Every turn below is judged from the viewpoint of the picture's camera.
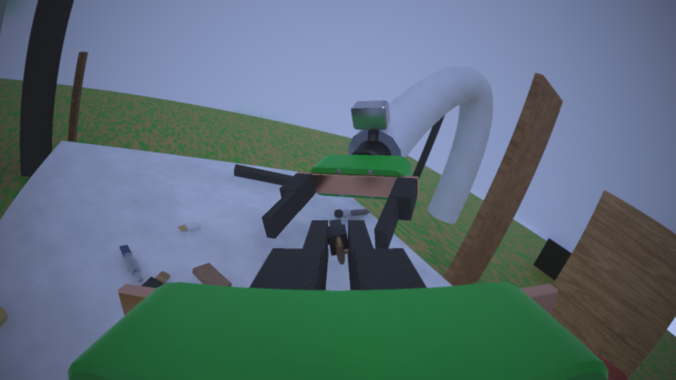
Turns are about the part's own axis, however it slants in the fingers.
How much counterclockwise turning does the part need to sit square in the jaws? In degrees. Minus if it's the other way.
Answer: -6.8
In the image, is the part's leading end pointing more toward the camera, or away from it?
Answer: Away
